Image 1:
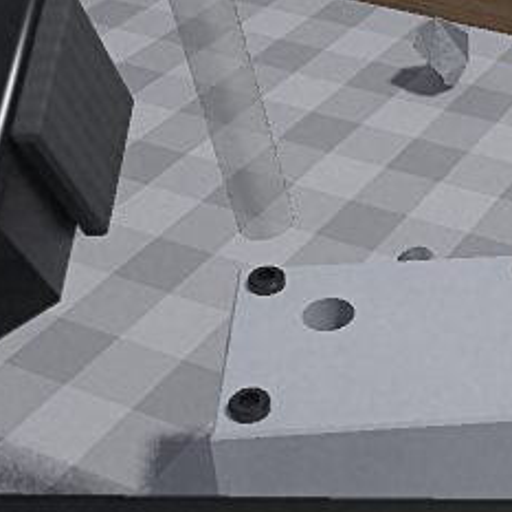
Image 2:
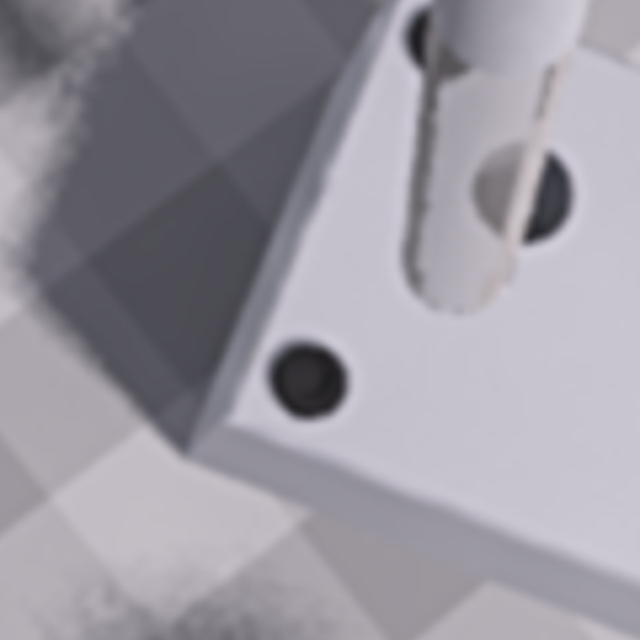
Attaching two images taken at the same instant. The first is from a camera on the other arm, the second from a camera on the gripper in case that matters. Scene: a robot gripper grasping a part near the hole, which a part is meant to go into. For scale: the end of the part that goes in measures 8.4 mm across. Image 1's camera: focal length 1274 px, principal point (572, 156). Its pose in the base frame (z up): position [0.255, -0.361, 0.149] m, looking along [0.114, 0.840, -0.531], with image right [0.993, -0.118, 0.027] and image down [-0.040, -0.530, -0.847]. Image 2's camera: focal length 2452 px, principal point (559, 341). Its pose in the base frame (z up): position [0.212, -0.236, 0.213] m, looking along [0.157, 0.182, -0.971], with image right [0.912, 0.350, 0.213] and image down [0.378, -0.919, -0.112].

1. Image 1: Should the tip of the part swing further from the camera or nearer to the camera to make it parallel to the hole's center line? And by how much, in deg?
8° further

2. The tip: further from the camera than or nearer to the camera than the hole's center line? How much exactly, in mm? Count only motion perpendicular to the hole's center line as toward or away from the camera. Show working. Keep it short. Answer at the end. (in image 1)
Image 1: tip at (268, 227), hole at (328, 314)
Image 2: tip at (456, 262), hole at (523, 193)
Let g be the gap along the axis, d the offset away from image 1's camera, and s the offset to the right in image 1
s ≈ -7.9 mm
In image 1 it looks 13.8 mm out along the axis: 0.78 g + 0.62 d + 0.01 s = 13.8
In image 2 it looks -7.1 mm out along the axis: 0.26 g + 0.8 d + 0.55 s = -7.1
Solving: g = 27.7 mm, d = -12.4 mm
=> 12.4 mm nearer
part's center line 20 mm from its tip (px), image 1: (232, 105)
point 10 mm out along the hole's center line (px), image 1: (324, 267)
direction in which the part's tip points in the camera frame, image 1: [0.15, 0.89, 0.44]
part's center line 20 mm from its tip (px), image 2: (475, 167)
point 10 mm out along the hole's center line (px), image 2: (548, 172)
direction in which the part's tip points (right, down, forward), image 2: [-0.10, 0.28, 0.95]
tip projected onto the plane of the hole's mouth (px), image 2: (399, 310)
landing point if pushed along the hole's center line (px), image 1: (285, 369)
